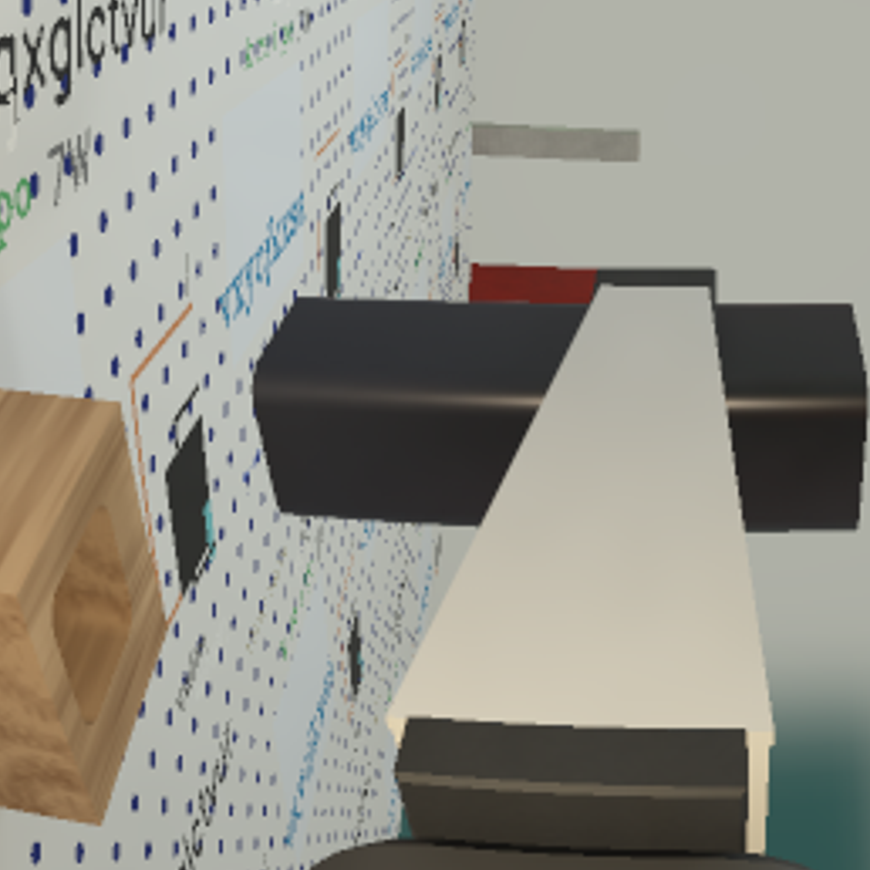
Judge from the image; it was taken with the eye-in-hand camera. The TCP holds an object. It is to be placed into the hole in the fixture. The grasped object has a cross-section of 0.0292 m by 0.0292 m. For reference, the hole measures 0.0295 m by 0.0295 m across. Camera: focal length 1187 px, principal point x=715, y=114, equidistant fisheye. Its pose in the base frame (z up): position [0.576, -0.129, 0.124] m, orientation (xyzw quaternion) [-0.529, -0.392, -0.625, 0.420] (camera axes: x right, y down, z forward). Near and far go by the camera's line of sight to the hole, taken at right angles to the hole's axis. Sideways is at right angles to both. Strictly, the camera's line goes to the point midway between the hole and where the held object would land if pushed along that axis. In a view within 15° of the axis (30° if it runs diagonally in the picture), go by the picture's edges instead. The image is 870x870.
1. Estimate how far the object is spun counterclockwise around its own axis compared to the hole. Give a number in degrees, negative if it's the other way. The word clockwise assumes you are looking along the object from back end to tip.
1

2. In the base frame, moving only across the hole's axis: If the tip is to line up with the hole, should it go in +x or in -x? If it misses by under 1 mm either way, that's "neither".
+x

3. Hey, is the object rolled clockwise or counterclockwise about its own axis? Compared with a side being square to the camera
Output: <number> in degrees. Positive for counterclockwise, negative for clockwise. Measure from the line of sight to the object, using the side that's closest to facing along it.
35

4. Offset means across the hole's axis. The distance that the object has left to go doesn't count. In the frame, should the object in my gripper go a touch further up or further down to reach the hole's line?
down

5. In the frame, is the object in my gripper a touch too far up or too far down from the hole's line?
up

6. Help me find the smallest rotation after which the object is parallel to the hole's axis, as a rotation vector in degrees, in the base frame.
[-6, 5, 0]

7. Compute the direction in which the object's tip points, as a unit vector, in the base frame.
[0.09, 0.11, -0.99]

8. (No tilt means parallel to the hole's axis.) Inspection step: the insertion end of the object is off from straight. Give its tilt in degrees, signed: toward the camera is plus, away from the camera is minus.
-8°

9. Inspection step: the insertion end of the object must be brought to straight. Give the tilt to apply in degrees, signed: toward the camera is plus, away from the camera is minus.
8°

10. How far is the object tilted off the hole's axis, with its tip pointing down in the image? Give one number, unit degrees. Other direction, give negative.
0
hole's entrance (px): x=95, y=614
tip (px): x=292, y=404
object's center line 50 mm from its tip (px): x=591, y=415
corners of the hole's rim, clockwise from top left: x=104, y=490, x=135, y=618, x=89, y=739, x=46, y=609

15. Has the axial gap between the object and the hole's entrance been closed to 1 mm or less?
no
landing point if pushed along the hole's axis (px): x=117, y=389
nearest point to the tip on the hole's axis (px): x=277, y=636
